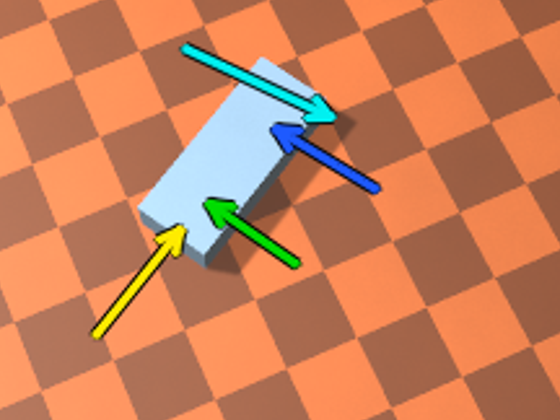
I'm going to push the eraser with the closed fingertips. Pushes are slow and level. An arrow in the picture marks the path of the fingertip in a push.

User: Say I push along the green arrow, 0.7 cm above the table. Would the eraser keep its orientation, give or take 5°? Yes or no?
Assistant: No

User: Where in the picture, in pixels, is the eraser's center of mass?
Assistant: [233, 162]

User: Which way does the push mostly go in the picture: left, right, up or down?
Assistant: left
